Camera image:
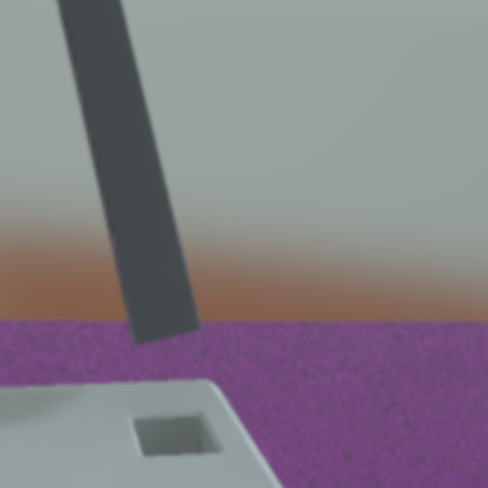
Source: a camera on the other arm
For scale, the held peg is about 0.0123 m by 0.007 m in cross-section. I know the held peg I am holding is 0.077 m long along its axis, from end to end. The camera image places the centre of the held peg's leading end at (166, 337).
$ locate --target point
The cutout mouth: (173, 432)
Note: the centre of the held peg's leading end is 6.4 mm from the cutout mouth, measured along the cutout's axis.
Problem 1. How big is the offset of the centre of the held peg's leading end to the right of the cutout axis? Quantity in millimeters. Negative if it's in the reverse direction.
-0.5

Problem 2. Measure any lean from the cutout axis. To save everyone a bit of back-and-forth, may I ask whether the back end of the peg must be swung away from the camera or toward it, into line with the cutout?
Toward

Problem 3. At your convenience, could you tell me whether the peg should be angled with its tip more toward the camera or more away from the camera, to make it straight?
Away

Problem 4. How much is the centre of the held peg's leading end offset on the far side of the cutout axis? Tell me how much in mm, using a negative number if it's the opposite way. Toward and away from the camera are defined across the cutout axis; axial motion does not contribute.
11.5

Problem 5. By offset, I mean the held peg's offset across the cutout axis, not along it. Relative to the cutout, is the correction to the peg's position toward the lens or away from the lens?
Toward the lens

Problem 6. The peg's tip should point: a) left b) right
a

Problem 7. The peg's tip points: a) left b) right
b

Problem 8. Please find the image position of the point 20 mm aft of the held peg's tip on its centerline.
(124, 158)

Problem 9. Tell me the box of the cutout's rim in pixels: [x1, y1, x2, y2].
[130, 411, 221, 455]

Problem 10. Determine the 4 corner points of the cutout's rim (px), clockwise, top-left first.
(130, 414), (199, 411), (221, 451), (143, 455)

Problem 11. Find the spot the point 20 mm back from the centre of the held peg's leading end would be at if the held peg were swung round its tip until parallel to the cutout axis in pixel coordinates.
(162, 152)

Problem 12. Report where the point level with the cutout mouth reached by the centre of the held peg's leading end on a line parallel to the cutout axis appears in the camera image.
(167, 398)

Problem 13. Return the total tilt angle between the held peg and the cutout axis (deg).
18
